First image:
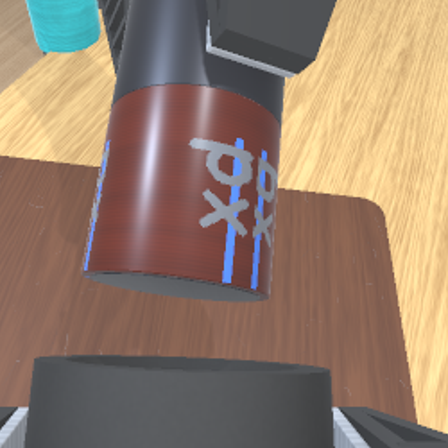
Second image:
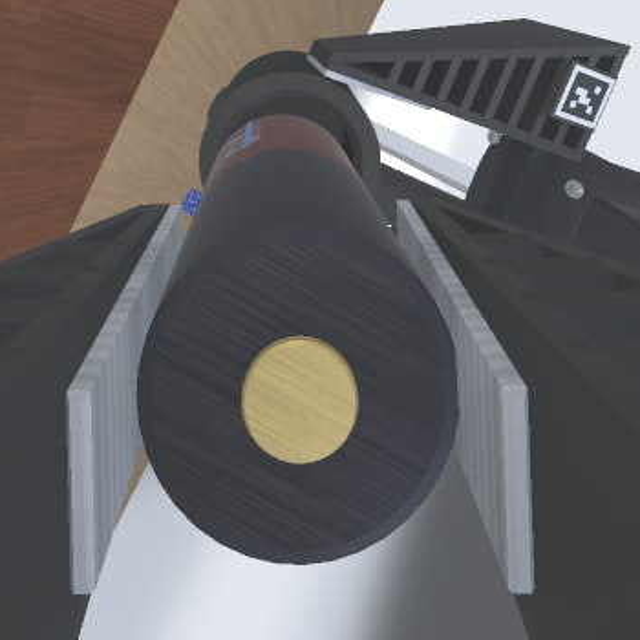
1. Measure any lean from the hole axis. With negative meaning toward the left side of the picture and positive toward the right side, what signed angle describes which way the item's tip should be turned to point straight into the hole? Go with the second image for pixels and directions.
+2°
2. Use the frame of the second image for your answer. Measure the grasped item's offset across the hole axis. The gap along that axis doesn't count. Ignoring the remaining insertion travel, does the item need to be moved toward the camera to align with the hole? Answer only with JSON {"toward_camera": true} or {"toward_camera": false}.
{"toward_camera": true}
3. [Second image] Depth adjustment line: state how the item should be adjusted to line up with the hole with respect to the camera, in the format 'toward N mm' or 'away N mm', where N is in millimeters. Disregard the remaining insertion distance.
toward 1 mm
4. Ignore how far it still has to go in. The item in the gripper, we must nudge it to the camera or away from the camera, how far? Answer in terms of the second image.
To the camera, 1 mm.
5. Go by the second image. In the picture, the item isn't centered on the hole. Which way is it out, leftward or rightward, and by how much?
Leftward, 2 mm
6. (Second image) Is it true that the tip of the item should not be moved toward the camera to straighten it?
No
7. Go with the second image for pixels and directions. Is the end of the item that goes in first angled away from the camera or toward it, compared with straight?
away
